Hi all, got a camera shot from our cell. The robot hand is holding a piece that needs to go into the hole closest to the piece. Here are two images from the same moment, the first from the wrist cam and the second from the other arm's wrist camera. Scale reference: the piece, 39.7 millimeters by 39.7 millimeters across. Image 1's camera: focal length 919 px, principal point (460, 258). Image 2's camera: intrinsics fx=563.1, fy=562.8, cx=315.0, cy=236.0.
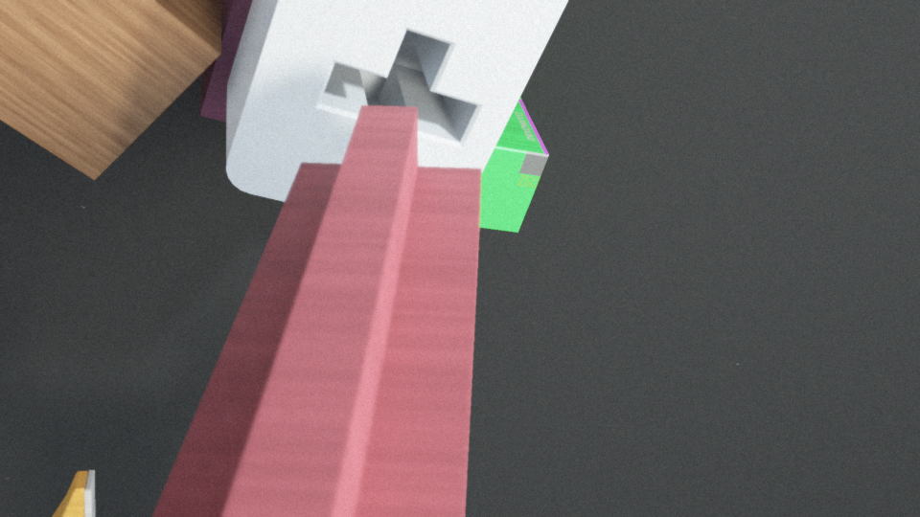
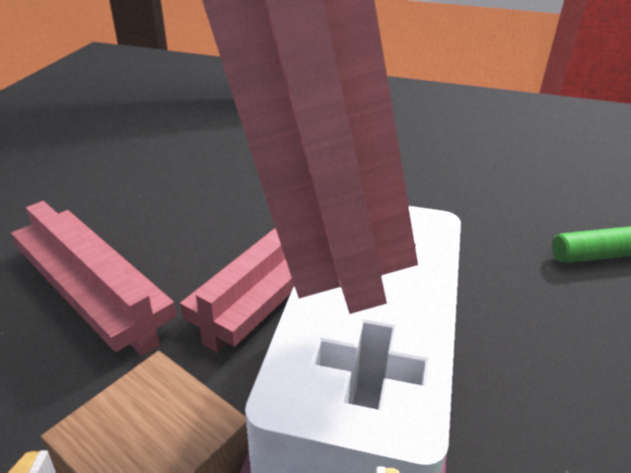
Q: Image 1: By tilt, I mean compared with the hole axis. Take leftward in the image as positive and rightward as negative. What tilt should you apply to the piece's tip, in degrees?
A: 12°
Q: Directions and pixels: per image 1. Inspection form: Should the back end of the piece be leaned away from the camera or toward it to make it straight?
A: The back end should be leaned 9° away from the camera.
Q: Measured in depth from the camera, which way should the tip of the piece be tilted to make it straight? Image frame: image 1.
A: Toward the camera
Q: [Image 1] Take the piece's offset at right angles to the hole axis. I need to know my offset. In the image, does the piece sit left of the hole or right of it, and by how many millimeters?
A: Left of it, 7 mm
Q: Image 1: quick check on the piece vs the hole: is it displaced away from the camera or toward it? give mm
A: toward the camera, 4 mm
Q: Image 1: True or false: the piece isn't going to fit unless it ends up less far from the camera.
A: False
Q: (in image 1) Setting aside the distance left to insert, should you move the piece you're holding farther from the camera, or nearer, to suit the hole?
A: Farther
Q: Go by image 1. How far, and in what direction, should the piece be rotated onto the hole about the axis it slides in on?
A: 22 degrees clockwise
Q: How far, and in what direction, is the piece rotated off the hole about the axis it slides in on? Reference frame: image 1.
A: 22 degrees counterclockwise
